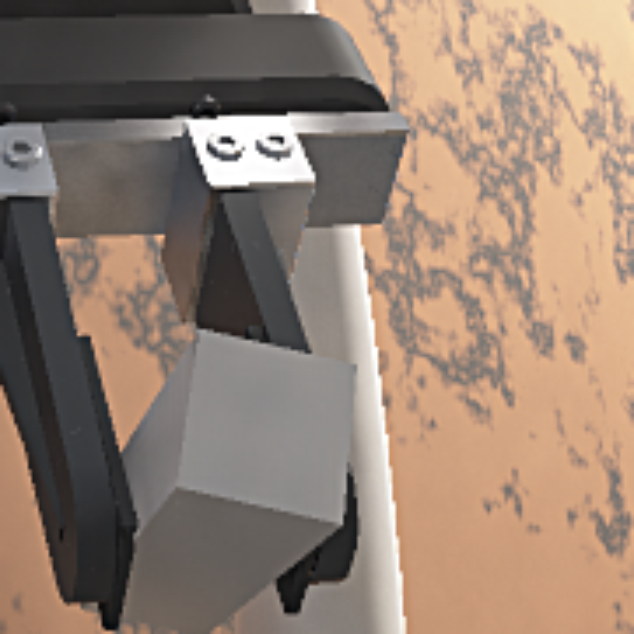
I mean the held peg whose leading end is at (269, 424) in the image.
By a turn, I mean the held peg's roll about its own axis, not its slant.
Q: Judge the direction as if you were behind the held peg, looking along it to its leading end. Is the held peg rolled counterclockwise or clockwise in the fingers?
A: Counterclockwise
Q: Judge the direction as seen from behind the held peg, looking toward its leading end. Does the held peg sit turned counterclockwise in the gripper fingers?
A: Yes
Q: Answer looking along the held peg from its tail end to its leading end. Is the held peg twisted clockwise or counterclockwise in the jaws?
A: Counterclockwise
